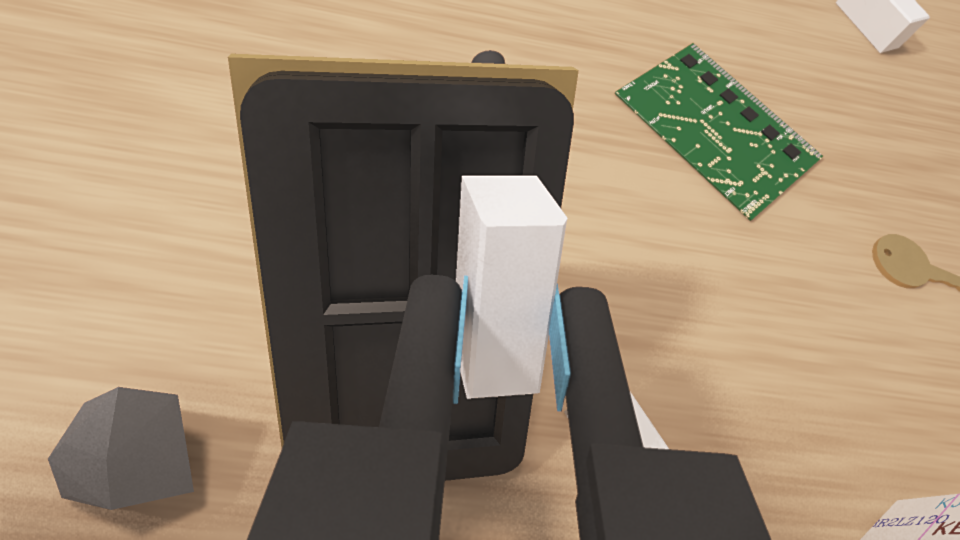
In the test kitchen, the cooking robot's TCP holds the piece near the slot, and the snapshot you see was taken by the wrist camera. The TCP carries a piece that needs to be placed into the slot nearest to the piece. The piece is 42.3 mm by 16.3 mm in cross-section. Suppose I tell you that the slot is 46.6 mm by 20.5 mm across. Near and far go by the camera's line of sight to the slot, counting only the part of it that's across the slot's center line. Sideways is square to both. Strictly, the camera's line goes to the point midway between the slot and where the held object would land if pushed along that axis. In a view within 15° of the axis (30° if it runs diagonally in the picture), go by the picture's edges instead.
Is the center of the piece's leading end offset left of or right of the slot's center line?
left
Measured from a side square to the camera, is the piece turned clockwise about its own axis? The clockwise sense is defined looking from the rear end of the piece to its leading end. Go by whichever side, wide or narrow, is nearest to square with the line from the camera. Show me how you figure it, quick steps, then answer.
Across its leading end, its midline runs from (460, 261) to (520, 260)
Square to the camera, that would run from (462, 272) to (519, 249)
So it's rolled about 24° clockwise
Answer: yes
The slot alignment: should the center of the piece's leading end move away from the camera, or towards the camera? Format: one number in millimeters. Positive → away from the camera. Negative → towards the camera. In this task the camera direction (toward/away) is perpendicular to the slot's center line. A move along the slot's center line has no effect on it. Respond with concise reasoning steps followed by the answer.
Leading end at (491, 260), slot at (480, 224)
Gap along the axis ≈ 15.5 mm
Pushed straight in, it lands at (478, 231)
Its miss has a component of 6.1 px away from the camera
Scale that way ≈ 3.49 px/mm
Offset = 6.1 / 3.49 = 1.7 mm
Answer: -1.7
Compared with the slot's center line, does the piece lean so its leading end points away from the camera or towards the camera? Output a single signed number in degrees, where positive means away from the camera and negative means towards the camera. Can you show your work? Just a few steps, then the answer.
Leading end at (491, 260)
20 mm back along its center line: (510, 308)
If it were straight, that would be at (510, 308)
The difference has a component of 0.1 px away from the camera
At about 3.97 px/mm, that's 0.1 / 3.97 = 0.0 mm
Its rear end leans asin(0.0 / 20) = 0° that way
Answer: 0
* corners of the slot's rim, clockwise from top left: (443, 133), (529, 134), (510, 300), (437, 303)
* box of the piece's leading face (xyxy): [456, 178, 530, 333]
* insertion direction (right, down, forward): [-0.19, -0.50, 0.85]
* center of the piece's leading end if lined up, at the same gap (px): (492, 253)
